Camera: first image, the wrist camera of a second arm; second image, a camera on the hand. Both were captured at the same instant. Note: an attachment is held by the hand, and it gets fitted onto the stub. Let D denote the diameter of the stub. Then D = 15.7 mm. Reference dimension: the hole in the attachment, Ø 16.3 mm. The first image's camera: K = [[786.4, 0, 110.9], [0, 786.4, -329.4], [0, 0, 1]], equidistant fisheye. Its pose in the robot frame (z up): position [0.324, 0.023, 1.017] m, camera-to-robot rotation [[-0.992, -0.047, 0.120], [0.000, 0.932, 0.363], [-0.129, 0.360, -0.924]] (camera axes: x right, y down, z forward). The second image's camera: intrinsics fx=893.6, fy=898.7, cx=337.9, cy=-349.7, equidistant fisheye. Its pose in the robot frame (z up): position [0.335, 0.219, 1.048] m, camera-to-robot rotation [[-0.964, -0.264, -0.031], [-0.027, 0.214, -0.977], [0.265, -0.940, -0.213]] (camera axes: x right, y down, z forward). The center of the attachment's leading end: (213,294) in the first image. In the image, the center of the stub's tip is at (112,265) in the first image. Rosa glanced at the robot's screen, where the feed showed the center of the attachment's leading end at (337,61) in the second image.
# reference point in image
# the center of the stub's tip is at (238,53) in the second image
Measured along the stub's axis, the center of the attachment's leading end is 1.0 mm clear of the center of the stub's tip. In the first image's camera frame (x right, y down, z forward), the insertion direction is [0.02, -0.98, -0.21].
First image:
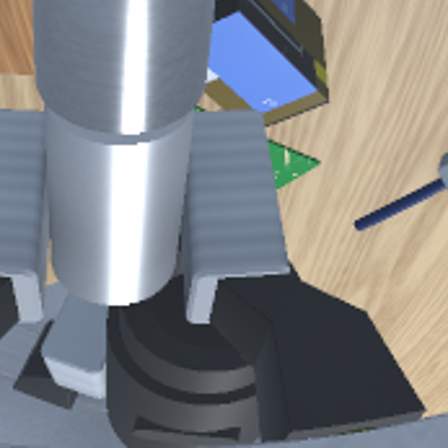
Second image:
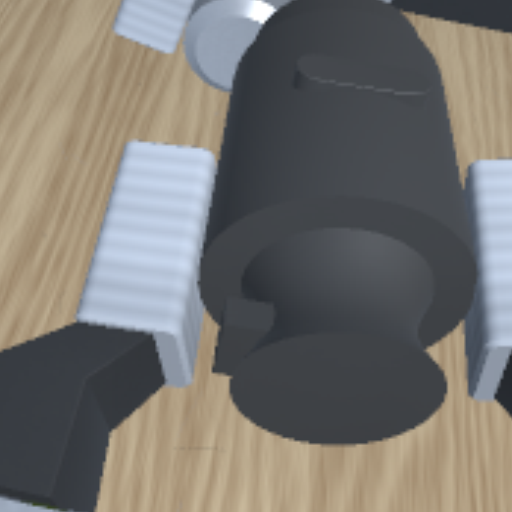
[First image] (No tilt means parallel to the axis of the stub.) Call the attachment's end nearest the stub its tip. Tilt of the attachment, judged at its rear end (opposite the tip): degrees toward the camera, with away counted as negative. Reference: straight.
-4°

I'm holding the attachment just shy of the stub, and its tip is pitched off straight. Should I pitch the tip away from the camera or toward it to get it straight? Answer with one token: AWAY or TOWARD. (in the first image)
AWAY

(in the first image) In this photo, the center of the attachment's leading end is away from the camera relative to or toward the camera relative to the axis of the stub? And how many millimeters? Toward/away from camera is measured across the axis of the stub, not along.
Toward, 3 mm

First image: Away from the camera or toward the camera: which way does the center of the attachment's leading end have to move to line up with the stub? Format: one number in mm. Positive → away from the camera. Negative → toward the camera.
3
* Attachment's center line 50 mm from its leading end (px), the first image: (185,415)
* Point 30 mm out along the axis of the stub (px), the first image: (108,364)
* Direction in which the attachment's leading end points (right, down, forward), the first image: [0.01, -0.96, -0.28]
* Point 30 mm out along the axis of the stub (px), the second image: (214,185)
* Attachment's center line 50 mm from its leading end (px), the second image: (338,356)
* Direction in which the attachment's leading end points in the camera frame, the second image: [0.00, -0.13, 0.99]
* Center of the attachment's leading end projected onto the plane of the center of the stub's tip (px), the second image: (337,58)
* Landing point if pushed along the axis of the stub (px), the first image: (214,290)
